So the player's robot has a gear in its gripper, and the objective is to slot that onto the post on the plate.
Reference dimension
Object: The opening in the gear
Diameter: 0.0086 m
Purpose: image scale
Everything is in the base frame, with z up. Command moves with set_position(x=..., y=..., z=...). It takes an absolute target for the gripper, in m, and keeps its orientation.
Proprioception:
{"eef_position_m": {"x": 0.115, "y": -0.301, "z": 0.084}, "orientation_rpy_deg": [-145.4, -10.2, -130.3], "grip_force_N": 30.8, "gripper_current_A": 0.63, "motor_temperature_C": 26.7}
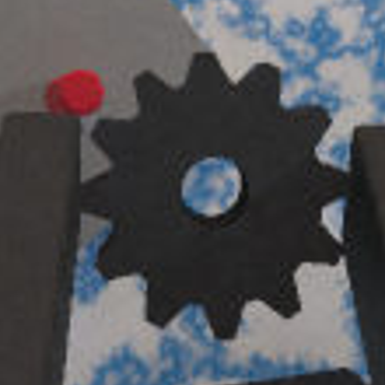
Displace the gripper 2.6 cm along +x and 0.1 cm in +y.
set_position(x=0.141, y=-0.300, z=0.084)
